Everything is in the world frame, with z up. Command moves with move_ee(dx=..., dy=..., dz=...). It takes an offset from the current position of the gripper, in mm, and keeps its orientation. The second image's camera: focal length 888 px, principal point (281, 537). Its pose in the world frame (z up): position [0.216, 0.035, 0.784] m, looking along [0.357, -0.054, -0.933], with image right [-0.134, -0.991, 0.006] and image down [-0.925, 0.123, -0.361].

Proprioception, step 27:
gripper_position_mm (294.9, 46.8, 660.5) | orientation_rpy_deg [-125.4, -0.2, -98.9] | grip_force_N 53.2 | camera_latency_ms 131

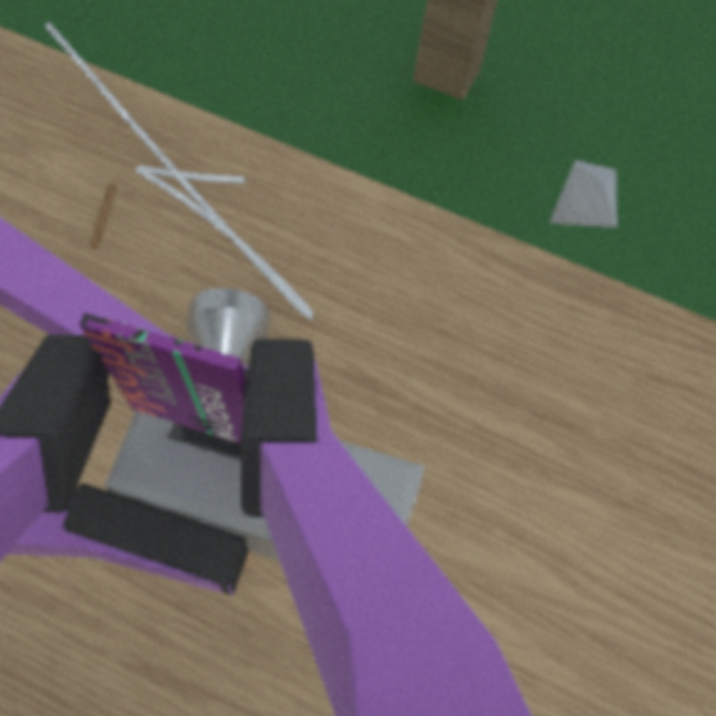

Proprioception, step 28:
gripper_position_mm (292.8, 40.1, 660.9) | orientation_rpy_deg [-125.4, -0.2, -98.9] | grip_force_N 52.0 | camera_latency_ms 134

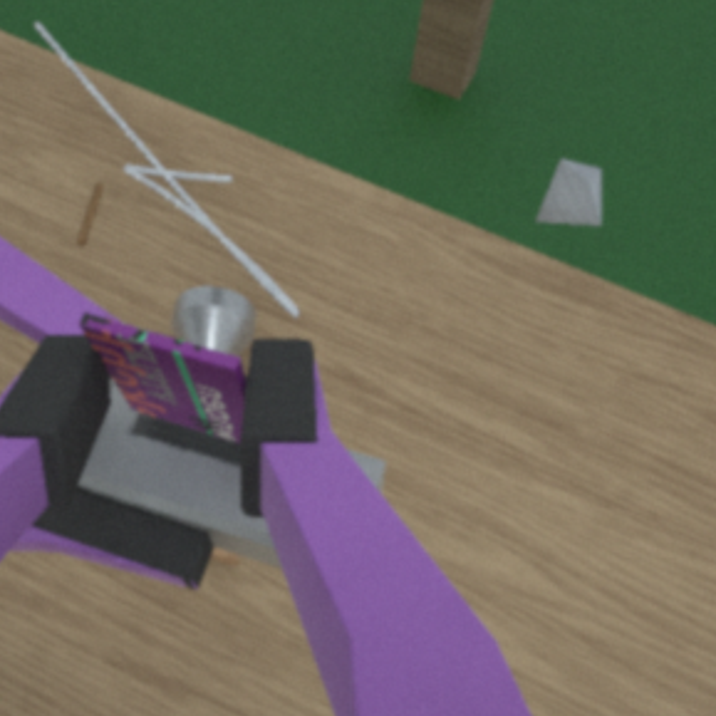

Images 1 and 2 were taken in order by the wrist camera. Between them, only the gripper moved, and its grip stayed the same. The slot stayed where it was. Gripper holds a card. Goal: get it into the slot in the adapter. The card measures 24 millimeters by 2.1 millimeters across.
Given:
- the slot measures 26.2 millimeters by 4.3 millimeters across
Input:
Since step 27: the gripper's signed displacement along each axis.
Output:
(-2.1, -6.7, 0.4)
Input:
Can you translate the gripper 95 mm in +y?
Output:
move_ee(dx=0.0, dy=95.0, dz=0.0)
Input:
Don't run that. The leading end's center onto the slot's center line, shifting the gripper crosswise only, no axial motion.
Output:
move_ee(dx=-0.9, dy=0.5, dz=-0.1)
